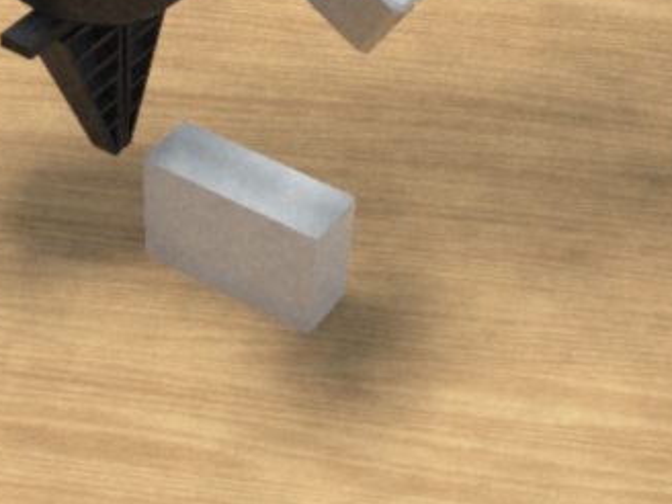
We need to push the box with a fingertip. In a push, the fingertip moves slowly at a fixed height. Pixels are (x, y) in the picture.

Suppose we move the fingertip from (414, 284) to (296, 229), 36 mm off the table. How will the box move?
It slides along with almost no turn.
